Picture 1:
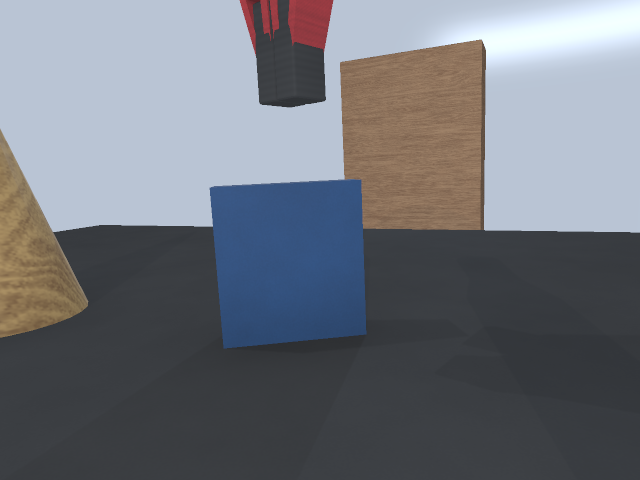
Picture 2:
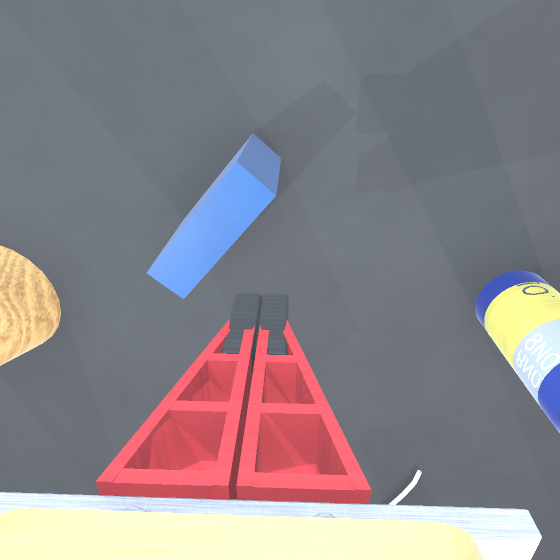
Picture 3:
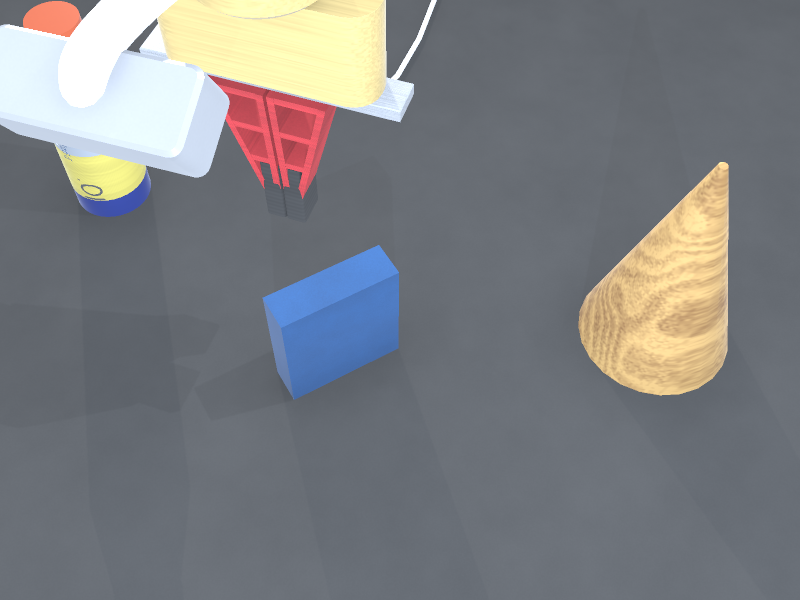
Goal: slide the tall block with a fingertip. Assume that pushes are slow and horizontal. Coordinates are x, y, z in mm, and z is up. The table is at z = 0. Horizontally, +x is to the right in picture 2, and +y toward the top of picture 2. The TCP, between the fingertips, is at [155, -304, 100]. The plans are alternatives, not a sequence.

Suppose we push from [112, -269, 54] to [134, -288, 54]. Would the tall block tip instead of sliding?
Yes.

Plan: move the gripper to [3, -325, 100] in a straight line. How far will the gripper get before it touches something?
All the way

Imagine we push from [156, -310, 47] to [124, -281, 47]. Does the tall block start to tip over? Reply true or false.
true

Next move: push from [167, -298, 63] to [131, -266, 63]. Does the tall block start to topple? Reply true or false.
true

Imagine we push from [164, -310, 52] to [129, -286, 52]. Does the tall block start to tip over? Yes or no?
Yes

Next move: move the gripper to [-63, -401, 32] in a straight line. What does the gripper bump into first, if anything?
The cone
